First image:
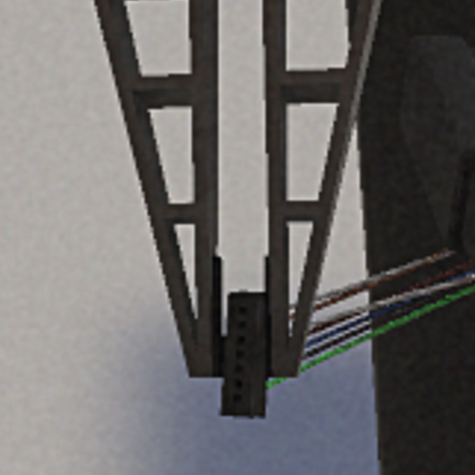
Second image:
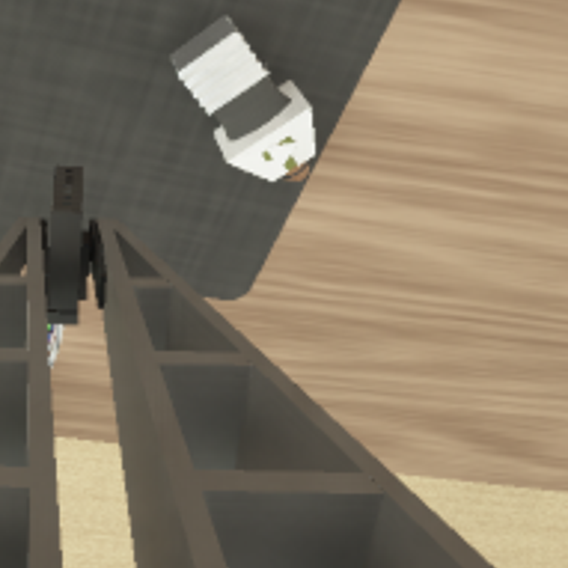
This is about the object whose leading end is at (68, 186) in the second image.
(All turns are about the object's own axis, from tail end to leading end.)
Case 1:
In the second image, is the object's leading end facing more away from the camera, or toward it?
toward
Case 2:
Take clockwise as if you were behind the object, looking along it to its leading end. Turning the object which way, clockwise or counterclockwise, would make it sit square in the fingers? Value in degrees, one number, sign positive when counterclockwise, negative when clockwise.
-4.5
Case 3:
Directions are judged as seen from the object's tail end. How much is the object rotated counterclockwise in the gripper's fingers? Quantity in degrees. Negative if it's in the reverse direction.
4.5
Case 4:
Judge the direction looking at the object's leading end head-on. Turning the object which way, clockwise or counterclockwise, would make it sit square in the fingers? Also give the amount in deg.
counterclockwise, 4.5°
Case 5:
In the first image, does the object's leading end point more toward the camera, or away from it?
toward
